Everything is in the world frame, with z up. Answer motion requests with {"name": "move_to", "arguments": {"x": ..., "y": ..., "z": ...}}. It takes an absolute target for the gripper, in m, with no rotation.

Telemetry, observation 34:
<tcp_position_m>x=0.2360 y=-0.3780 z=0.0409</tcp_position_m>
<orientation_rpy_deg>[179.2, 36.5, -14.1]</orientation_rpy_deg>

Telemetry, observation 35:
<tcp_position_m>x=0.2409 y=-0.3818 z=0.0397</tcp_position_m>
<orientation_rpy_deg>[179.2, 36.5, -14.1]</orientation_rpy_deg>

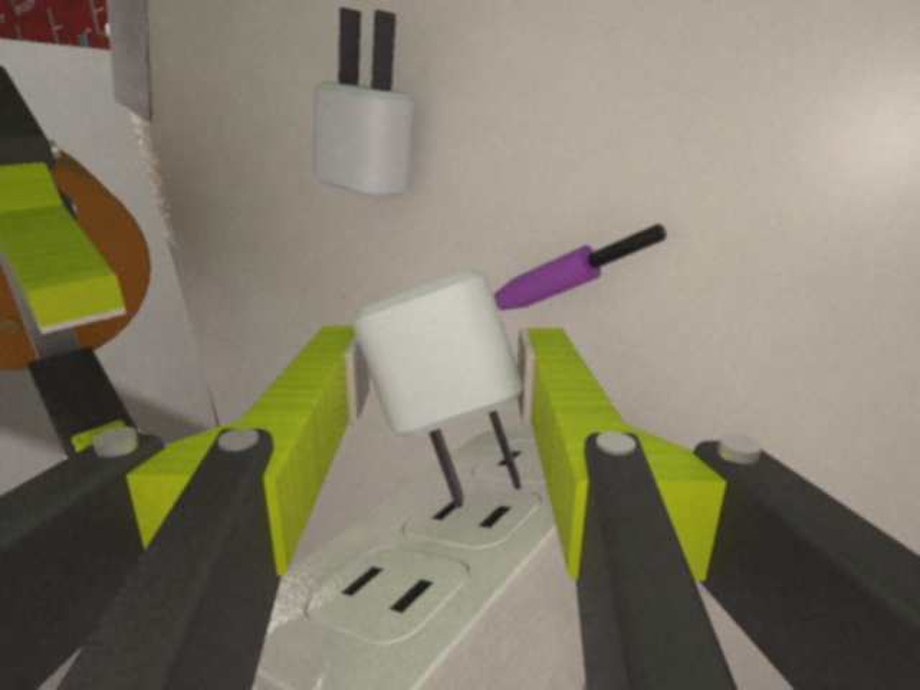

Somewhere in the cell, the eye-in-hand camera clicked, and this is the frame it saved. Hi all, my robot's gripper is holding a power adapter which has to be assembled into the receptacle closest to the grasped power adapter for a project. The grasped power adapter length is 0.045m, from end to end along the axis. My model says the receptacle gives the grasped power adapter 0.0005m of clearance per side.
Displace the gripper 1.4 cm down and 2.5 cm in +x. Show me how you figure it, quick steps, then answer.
Now at x=0.2409 y=-0.3818 z=0.0397
Move by x=0.0250 y=0.0000 z=-0.0140
x: 0.2409 + 0.0250 = 0.2659
y: -0.3818 + 0.0000 = -0.3818
z: 0.0397 - 0.0140 = 0.0257
Answer: {"name": "move_to", "arguments": {"x": 0.2659, "y": -0.3818, "z": 0.0257}}
